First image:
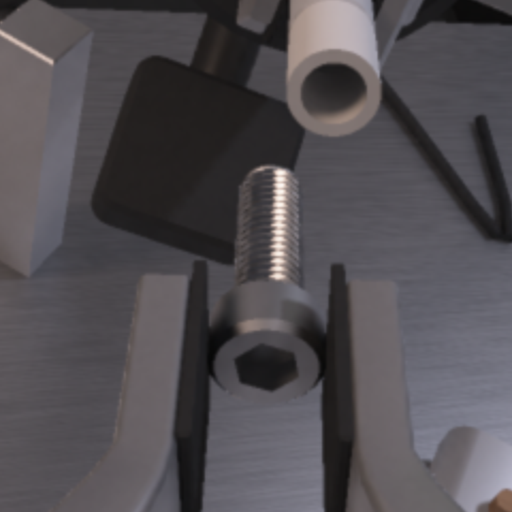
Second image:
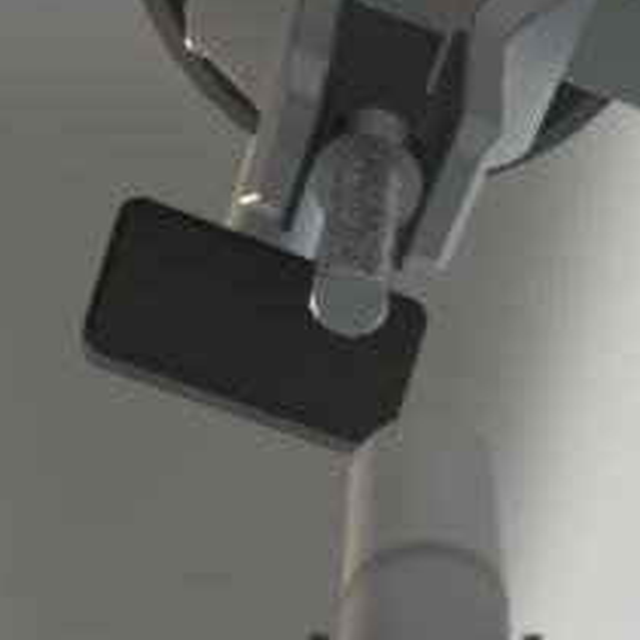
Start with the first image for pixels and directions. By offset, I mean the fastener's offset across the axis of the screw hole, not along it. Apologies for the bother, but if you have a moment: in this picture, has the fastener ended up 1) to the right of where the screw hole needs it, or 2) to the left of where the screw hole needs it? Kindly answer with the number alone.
2
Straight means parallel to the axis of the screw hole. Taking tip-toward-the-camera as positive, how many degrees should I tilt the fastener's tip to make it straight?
-5 degrees
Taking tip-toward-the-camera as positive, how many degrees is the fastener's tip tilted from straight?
5 degrees
